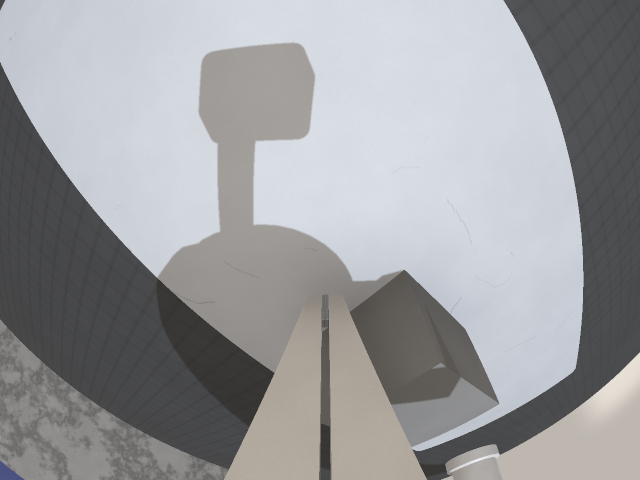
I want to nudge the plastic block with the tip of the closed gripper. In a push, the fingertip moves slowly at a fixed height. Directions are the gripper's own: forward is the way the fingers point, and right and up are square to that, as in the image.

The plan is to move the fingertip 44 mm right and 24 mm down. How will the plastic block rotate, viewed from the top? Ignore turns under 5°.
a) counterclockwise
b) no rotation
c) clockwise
c

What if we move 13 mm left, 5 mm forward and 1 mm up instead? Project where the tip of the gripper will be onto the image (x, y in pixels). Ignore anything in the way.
[297, 289]

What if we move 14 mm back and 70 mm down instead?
[325, 399]

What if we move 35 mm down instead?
[325, 346]

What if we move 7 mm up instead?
[325, 286]

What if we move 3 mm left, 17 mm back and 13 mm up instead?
[317, 300]
